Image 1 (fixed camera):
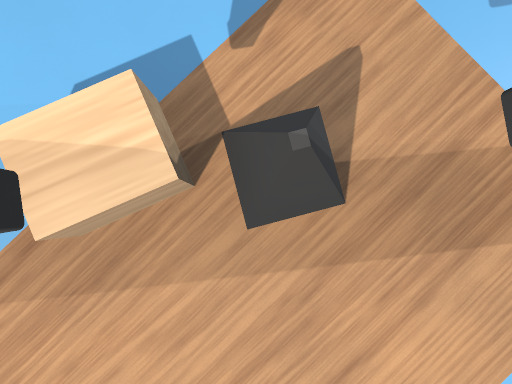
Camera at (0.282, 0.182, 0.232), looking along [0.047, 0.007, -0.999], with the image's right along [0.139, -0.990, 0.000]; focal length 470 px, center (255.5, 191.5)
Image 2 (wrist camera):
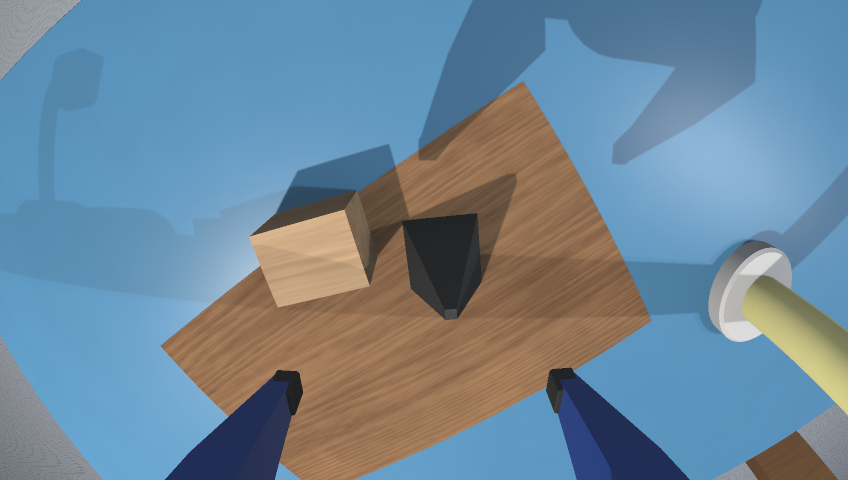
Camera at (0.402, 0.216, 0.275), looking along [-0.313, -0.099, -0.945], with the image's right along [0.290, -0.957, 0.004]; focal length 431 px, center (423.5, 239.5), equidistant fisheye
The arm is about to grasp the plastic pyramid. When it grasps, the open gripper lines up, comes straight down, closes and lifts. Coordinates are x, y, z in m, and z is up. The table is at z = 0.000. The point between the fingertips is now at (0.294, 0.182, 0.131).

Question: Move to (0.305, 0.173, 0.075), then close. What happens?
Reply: It's held firmly, and lifts cleanly.

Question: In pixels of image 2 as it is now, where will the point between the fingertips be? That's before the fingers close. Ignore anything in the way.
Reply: (445, 305)

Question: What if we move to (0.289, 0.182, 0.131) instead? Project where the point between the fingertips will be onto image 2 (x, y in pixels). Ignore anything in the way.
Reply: (421, 394)

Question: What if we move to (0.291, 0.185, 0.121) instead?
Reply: (415, 374)

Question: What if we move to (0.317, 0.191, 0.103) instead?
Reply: (419, 302)

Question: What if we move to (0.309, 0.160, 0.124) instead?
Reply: (484, 359)

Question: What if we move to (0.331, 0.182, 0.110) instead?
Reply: (450, 286)

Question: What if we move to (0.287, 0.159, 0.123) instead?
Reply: (468, 394)

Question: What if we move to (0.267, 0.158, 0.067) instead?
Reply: (449, 361)

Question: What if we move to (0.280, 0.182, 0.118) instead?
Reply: (415, 388)
